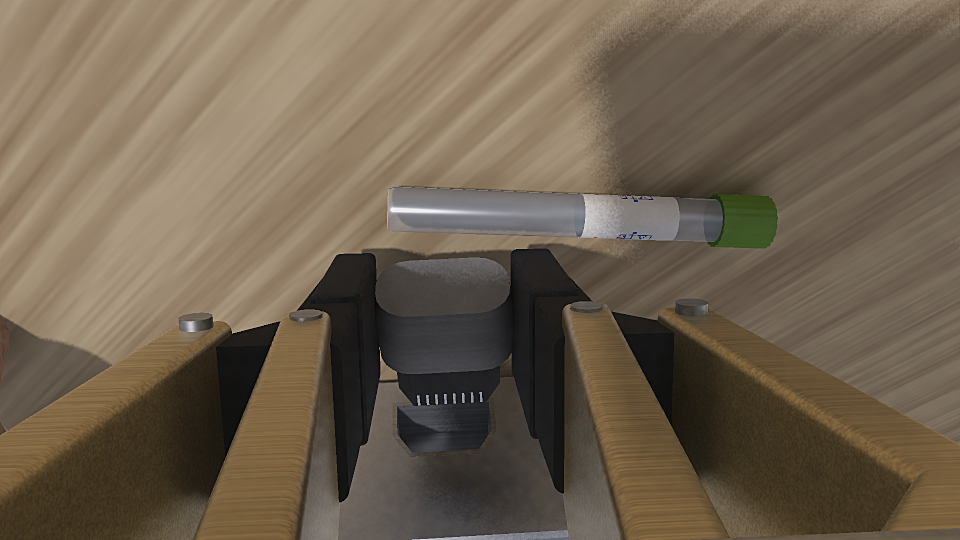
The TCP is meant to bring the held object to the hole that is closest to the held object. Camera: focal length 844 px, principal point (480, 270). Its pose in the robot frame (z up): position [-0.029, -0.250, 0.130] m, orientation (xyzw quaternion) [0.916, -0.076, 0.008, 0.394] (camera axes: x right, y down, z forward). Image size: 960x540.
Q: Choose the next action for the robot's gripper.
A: Shift the held object 1.4 mm left and 3.8 mm away from the camera. Then push it straight in.
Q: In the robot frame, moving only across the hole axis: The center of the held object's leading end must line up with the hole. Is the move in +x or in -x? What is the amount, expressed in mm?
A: -x, 1.2 mm
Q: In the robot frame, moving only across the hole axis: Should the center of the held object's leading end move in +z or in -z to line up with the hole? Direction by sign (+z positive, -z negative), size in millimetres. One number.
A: -3.8
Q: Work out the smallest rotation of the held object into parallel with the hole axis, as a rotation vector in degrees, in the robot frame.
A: [1, 0, -2]
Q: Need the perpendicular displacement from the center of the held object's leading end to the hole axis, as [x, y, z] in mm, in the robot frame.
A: [-1.2, 0.2, -3.8]
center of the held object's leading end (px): (449, 381)
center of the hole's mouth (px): (444, 427)
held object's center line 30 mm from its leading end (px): (442, 286)
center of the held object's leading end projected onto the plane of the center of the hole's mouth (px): (450, 440)
